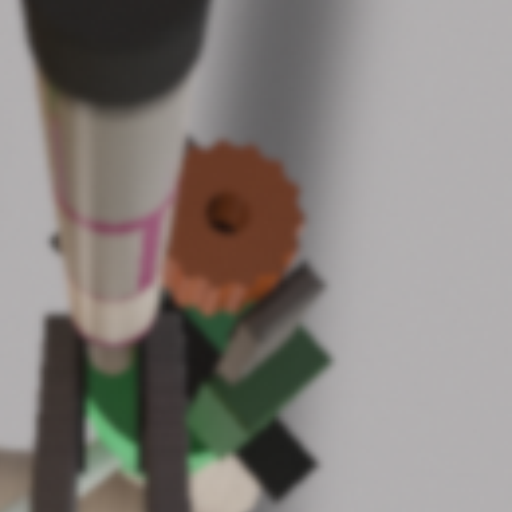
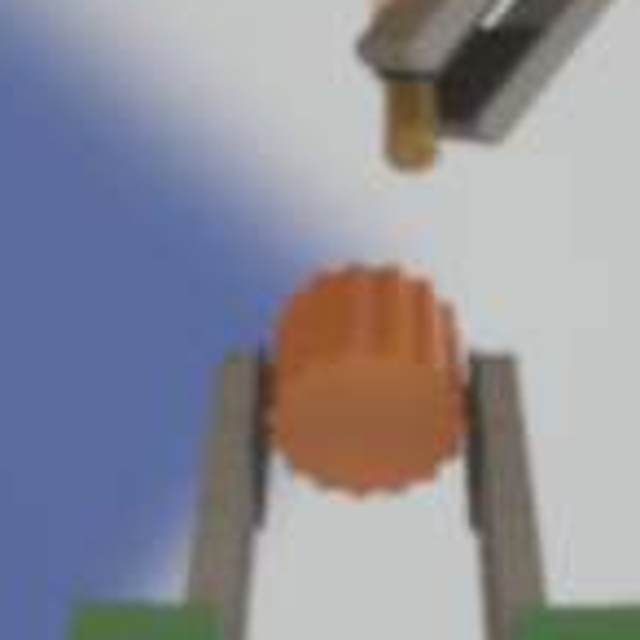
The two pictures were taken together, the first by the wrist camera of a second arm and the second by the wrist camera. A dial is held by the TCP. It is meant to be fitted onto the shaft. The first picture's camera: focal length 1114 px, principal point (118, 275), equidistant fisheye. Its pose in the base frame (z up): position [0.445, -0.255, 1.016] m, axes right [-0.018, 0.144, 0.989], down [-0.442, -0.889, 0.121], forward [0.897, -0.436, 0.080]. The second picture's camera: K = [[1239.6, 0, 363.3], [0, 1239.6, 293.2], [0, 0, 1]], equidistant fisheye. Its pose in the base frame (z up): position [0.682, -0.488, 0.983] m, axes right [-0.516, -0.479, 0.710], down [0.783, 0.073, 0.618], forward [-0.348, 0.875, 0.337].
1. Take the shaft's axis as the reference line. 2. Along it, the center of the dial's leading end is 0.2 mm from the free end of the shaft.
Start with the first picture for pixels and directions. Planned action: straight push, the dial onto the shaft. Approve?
No. Shift the dial 20.2 mm left and 24.7 mm down in the image. Then push it straight on.

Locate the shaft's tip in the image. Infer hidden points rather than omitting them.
(112, 352)

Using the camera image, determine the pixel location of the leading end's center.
(227, 213)

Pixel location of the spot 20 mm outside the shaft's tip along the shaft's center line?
(112, 372)

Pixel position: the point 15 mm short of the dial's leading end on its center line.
(219, 237)

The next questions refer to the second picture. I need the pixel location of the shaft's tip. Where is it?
(412, 154)

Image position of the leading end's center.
(367, 337)

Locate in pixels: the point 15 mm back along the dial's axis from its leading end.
(366, 405)

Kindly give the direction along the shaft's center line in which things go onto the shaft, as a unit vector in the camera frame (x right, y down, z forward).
[0.01, -0.61, 0.80]

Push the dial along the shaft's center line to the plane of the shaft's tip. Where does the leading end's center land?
(367, 336)

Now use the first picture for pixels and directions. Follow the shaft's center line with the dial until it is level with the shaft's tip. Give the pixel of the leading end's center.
(227, 212)
